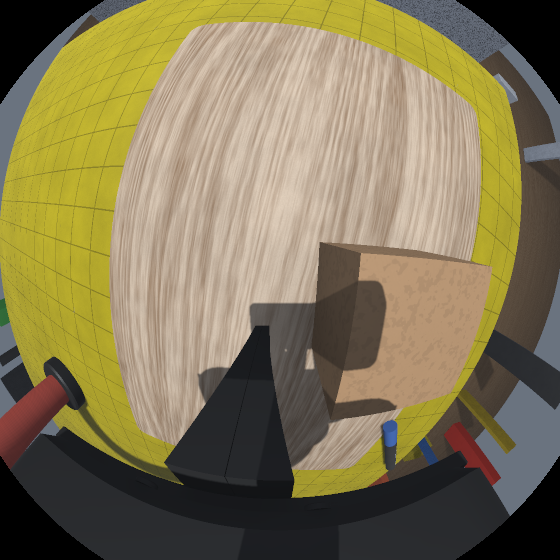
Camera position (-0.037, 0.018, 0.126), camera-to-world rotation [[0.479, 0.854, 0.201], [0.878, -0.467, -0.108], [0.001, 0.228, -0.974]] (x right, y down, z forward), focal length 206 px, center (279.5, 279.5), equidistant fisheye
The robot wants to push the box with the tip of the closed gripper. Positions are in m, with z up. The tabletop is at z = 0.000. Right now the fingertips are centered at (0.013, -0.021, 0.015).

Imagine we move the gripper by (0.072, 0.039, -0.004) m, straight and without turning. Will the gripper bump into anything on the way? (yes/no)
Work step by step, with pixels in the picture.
Path of the gripper's tip: (263, 337) to (355, 382)
Height above the table: 0.015 m to 0.011 m
After 0.031 m, a finger hits the box at (331, 419).
Answer: yes

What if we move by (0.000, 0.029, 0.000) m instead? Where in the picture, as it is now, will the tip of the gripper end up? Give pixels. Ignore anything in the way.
(305, 317)
